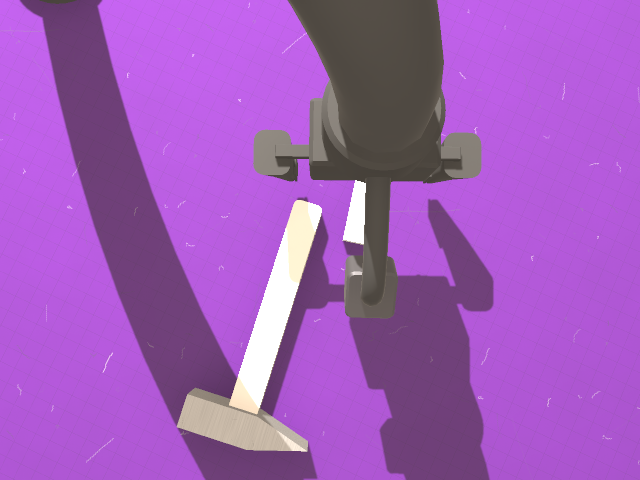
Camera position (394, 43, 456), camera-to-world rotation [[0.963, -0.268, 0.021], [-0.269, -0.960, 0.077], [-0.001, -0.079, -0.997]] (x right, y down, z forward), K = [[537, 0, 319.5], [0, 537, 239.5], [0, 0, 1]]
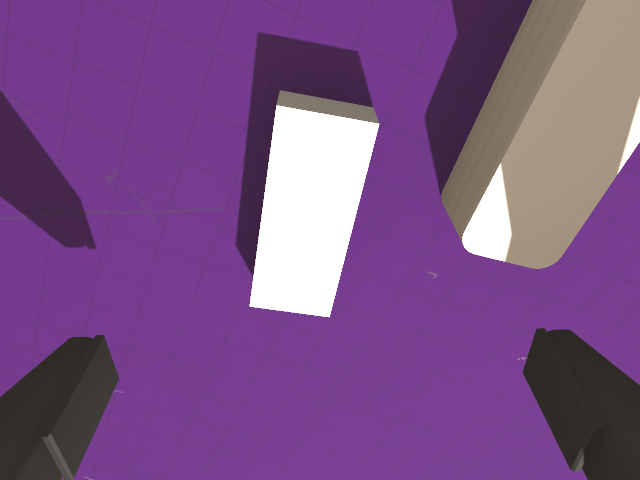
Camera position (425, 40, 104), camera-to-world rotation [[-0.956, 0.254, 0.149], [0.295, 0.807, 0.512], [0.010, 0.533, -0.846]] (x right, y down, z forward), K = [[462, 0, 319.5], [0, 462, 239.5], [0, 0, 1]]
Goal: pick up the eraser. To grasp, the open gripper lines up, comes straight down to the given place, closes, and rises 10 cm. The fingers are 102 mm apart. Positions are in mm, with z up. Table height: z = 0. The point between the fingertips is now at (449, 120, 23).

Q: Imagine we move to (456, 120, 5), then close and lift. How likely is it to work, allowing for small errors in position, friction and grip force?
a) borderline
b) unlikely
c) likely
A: a

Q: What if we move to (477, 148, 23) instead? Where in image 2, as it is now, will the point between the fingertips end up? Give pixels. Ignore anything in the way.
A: (255, 441)

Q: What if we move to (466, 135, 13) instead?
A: (279, 375)
